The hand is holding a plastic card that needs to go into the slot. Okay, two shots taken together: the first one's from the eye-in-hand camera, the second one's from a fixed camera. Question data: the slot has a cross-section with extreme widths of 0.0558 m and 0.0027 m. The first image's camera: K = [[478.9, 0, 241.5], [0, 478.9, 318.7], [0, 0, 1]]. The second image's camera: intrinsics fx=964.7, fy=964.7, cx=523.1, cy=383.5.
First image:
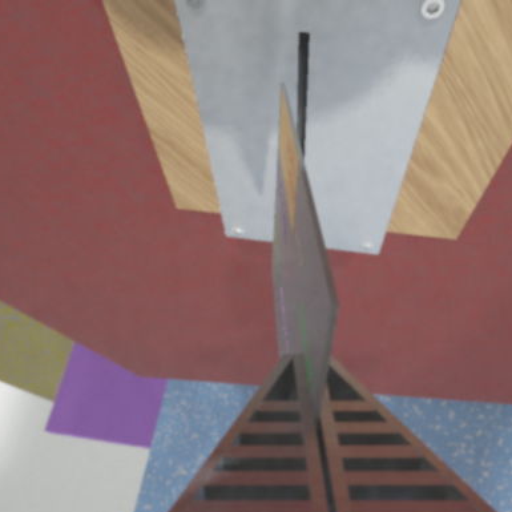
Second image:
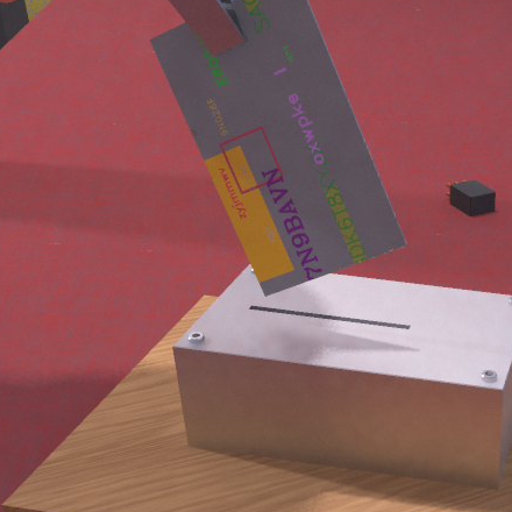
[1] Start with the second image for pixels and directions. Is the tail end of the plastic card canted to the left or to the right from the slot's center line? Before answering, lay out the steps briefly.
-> Leading end at (334, 271)
50 mm back along its center line: (270, 121)
If it were straight, that would be at (326, 118)
The difference has a component of 58.0 px to the left
At about 3.39 px/mm, that's 58.0 / 3.39 = 17.1 mm
Its tail end leans asin(17.1 / 50) = 20° that way, so its leading end points to the right
So: Left

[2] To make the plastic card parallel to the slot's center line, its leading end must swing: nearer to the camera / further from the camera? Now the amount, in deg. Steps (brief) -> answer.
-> If it were straight, the plastic card would be seen about 64° from end-on
It's seen about 86° from end-on
Its tail end leans 86 - 64 = 22° further from the camera, so its leading end points nearer to the camera
So: Further, 22°

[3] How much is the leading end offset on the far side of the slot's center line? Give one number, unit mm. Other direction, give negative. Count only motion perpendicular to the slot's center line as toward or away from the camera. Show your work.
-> The second image: leading end at (334, 271), slot at (329, 317)
The first image: leading end at (277, 186), slot at (301, 124)
Let g be the gap along the axis, d the offset away from the second image's camera, and s the offset to the right in the second image
s ≈ 2.5 mm
In the second image it looks 14.6 mm out along the axis: 0.88 g + 0.48 d = 14.6
In the first image it looks -3.3 mm across the axis (right is positive): 0.89 d + 0.45 s = -3.3
Solving: g = 19.3 mm, d = -5.0 mm
So: -5.0

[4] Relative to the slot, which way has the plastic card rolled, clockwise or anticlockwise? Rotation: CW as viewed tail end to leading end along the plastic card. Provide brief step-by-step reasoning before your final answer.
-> Across its leading end, its midline runs from (269, 295) to (403, 246)
Matched to the slot, that would run from (267, 296) to (404, 246)
So it's rolled about 3° clockwise
So: Clockwise
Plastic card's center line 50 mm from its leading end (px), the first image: (291, 296)
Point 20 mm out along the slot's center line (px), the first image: (290, 180)
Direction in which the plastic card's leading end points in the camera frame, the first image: [0.00, -0.65, 0.76]
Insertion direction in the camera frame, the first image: [0.19, -0.91, 0.37]
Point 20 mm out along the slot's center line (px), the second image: (326, 263)
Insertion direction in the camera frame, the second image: [-0.06, 0.84, 0.53]
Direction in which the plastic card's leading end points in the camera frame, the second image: [0.35, 0.90, 0.24]
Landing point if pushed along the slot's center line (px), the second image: (337, 324)
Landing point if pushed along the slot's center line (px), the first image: (288, 133)

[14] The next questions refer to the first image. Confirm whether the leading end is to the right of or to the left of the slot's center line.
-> Left

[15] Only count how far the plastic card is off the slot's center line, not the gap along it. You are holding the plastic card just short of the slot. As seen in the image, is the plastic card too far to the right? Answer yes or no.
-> No
